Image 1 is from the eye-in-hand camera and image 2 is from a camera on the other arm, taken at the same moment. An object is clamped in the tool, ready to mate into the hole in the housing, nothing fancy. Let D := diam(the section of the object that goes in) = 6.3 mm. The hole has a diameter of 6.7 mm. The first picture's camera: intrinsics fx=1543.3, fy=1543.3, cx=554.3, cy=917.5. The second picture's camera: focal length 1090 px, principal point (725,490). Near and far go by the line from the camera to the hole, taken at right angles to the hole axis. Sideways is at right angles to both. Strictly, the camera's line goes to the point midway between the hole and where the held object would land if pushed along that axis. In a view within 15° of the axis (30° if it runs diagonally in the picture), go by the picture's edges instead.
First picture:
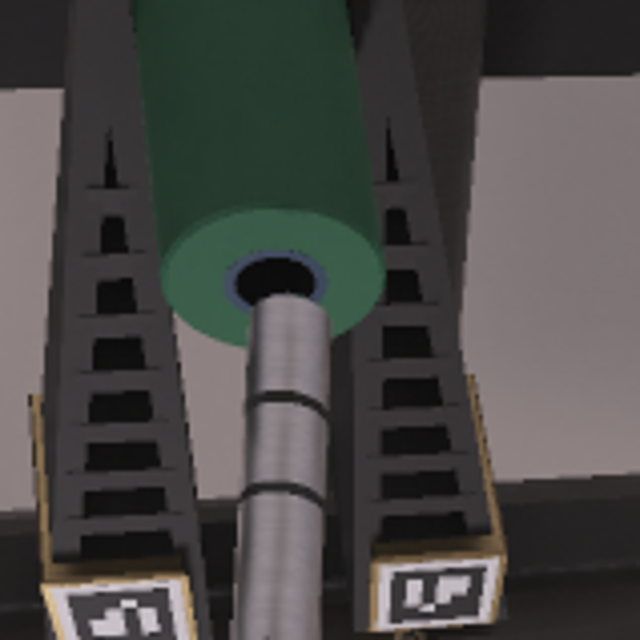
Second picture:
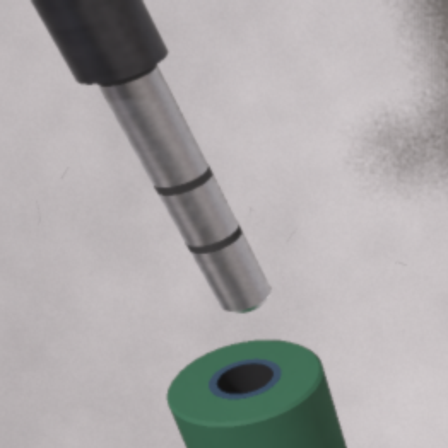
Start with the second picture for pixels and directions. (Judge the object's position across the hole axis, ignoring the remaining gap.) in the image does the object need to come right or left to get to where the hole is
left
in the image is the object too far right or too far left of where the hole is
too far right
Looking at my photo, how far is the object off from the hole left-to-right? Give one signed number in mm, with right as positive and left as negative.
+3.3 mm
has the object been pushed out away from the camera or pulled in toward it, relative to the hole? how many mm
pushed out away from the camera, 5.1 mm
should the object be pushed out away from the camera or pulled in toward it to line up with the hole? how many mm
pulled in toward the camera, 5.1 mm
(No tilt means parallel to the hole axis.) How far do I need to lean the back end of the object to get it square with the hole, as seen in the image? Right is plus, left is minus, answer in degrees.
8.5°
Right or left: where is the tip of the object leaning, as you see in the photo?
right
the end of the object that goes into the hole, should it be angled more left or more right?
left
